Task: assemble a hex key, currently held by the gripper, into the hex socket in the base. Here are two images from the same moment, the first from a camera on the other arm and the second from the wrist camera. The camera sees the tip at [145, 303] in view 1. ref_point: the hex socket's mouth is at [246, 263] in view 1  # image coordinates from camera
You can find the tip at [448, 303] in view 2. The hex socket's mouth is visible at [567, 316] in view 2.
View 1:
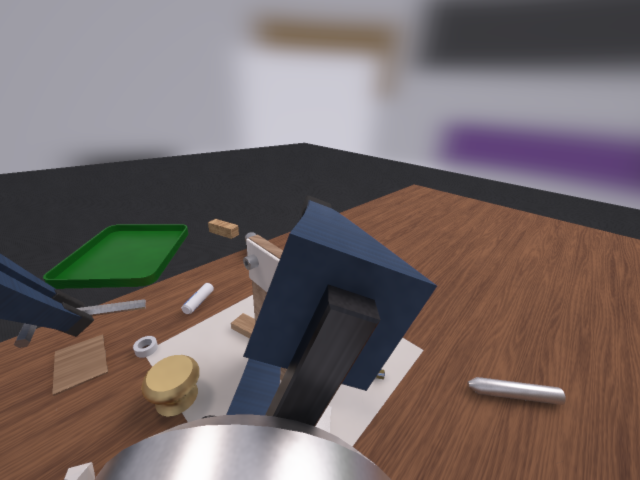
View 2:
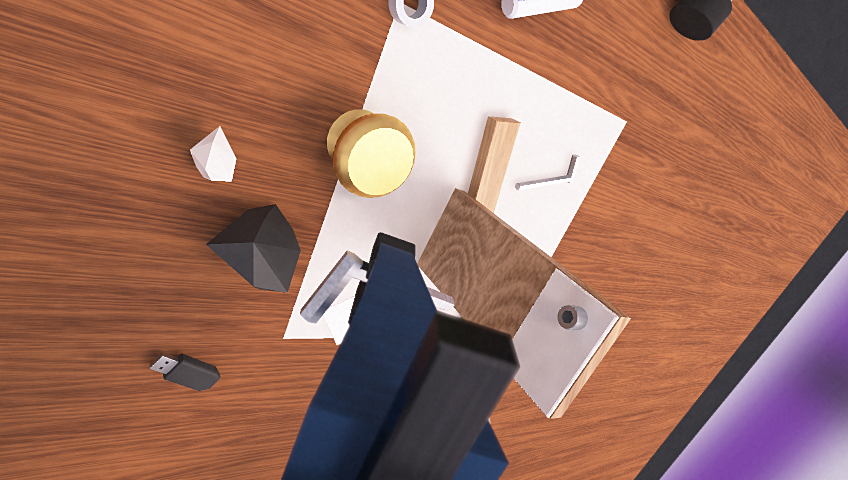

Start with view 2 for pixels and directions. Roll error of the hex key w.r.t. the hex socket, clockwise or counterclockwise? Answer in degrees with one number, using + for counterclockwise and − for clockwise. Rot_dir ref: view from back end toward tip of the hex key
-2
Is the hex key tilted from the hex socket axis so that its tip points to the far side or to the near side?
far side
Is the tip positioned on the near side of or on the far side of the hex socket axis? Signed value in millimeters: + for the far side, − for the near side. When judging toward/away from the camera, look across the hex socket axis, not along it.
0.6
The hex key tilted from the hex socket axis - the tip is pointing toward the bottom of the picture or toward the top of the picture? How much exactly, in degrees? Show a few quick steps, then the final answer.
Tip at [448, 303]
50 mm back along its center line: [370, 274]
If it were straight, that would be at [341, 291]
The difference has a component of 20.1 px toward the top of the picture
At about 2.98 px/mm, that's 20.1 / 2.98 = 6.7 mm
Its back end leans asin(6.7 / 50) = 8° that way, so its tip points toward the bottom of the picture
Answer: down, 8°
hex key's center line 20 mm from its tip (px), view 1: [112, 308]
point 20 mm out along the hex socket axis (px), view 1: [226, 271]
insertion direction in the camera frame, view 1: [0.72, -0.29, 0.63]
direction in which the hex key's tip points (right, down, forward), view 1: [0.85, -0.04, 0.52]
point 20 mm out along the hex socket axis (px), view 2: [544, 314]
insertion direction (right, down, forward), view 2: [0.77, 0.17, 0.61]
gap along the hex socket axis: 85.8 mm
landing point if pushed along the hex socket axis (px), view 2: [566, 316]
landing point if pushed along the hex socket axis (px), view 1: [246, 264]
